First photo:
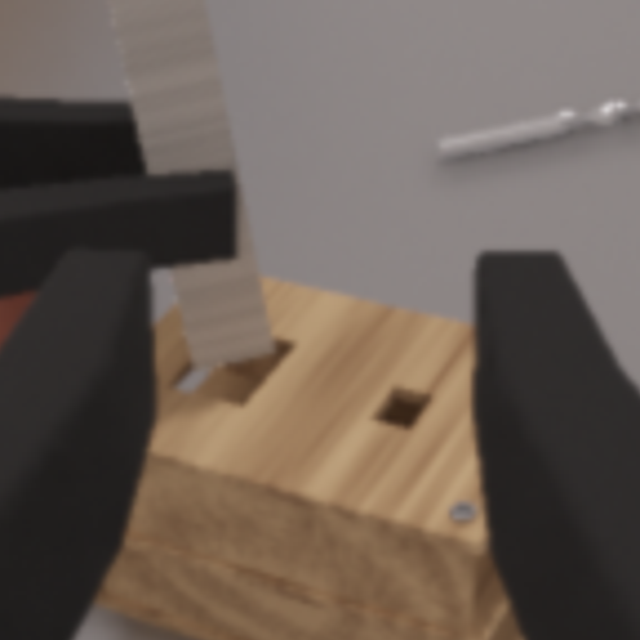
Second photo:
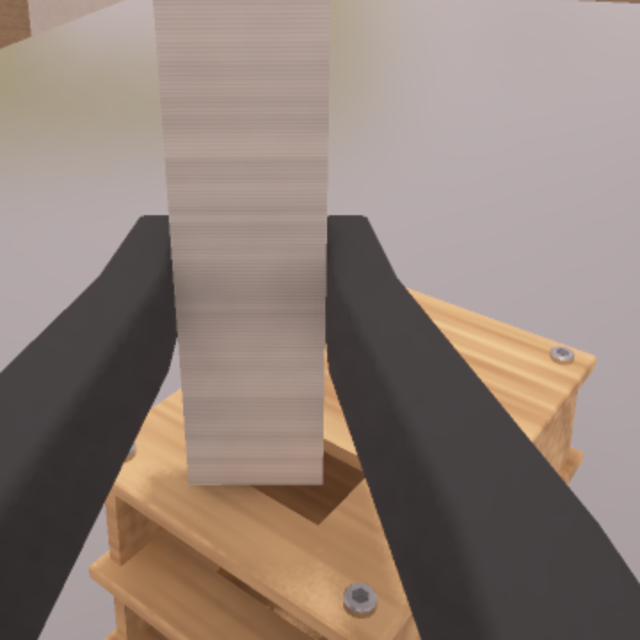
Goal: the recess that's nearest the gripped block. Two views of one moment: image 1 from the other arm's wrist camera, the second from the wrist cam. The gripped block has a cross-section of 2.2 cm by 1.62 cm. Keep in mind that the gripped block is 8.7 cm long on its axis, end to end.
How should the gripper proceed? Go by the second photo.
Swing the gripped block's back end 5.8° further from the camera, pivoting on its tip. Twist it 38.2° clockwise, as seen from its back end. Move the gripped block 0.006 m to the right. Then guide it straight in.
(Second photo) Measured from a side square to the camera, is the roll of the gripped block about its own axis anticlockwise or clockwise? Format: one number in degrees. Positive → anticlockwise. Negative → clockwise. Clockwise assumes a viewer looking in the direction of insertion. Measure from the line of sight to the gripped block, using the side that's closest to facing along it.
-2.8
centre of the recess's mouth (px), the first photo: x=233, y=364
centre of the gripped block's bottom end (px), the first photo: x=226, y=334
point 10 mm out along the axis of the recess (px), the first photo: x=229, y=322
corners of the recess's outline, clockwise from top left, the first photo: x=223, y=324, x=298, y=343, x=243, y=407, x=166, y=385
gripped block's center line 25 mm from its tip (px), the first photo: x=203, y=229
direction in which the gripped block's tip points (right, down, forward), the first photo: [0.13, 0.88, 0.45]
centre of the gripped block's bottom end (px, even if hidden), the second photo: x=257, y=450
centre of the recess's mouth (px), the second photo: x=294, y=464
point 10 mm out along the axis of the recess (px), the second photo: x=294, y=416
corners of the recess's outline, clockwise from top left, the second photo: x=211, y=463, x=273, y=412, x=377, y=465, x=318, y=525
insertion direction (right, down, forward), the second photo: [0.00, 0.94, 0.33]
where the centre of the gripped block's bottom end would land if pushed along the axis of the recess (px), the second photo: x=257, y=464
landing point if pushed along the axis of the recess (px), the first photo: x=228, y=346
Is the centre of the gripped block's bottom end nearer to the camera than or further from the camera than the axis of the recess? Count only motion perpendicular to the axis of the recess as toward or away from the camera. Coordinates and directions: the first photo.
further
